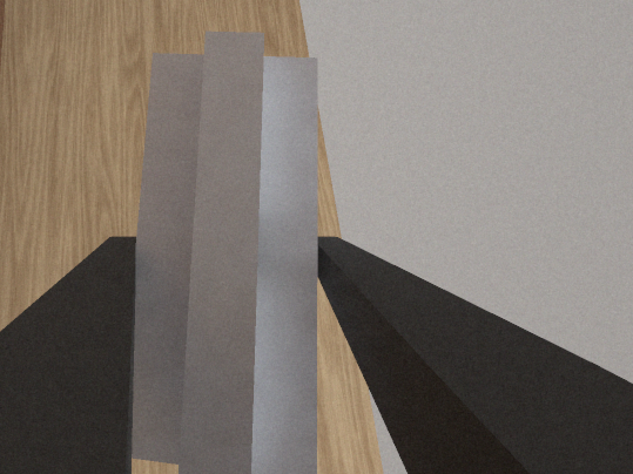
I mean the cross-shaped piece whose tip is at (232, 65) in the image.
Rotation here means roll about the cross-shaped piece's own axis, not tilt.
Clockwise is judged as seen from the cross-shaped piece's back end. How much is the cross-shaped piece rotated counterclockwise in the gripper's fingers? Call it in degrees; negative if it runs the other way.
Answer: +7

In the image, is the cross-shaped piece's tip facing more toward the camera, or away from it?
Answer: Away

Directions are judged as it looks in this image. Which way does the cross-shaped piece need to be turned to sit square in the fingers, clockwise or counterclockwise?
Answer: Clockwise
